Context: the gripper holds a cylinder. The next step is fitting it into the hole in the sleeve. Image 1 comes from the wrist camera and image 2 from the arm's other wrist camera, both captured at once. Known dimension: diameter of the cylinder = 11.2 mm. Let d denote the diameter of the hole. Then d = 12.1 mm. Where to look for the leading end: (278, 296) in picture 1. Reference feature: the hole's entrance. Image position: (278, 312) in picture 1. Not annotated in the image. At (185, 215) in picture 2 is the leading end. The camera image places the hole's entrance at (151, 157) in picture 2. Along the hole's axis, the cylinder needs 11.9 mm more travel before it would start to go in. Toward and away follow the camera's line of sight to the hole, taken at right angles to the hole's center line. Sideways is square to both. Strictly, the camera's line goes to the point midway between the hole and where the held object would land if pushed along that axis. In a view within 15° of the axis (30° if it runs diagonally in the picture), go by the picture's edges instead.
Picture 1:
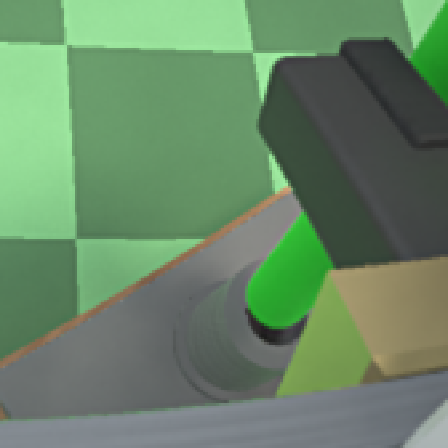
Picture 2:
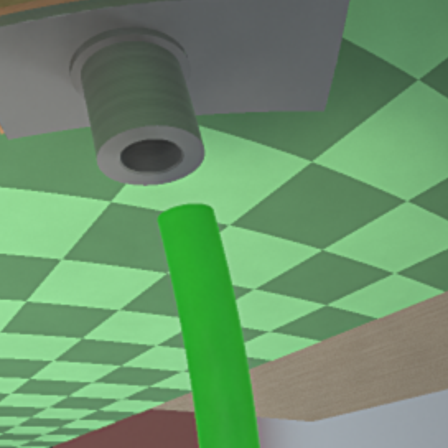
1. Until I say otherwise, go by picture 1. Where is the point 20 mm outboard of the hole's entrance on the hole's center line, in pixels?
(326, 281)
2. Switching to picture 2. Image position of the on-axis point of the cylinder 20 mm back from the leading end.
(209, 317)
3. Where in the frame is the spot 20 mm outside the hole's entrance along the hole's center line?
(168, 250)
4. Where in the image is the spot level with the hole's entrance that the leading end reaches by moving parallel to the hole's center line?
(174, 163)
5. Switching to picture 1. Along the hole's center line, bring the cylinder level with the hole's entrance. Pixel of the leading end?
(252, 313)
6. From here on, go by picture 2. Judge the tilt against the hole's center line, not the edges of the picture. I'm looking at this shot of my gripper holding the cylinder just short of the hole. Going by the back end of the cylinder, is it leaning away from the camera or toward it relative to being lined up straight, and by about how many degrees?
Away from the camera, 6.1°
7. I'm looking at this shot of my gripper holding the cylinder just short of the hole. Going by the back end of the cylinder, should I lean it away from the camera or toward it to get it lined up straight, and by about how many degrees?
Toward the camera, 6.1°
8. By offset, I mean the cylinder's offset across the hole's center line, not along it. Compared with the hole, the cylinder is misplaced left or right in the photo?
Right
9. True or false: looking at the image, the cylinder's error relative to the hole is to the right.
True
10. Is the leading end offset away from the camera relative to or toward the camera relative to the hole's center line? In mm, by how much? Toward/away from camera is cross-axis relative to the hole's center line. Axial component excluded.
3.0 mm away
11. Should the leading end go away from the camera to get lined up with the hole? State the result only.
no
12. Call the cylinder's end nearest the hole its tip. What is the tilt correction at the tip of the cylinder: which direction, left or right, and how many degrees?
Right, 4.0°
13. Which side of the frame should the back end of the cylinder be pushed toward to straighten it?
Left
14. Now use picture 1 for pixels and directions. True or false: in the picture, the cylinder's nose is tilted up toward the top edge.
False
